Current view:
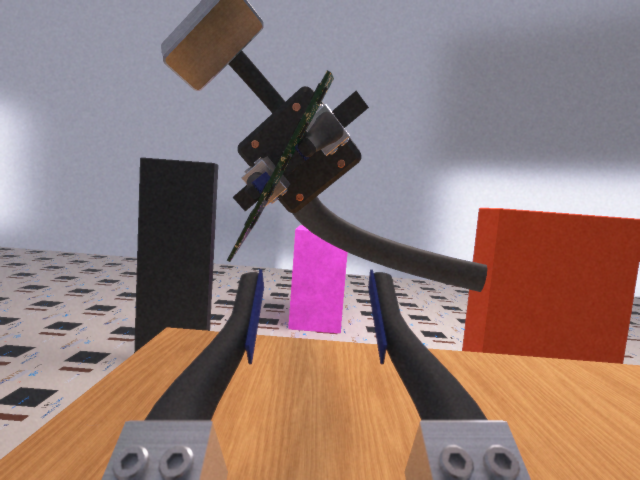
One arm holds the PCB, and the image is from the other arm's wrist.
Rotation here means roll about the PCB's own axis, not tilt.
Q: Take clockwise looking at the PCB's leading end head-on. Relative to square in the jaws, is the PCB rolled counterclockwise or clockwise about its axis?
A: Counterclockwise
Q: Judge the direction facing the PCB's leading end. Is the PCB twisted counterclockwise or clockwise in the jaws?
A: Counterclockwise
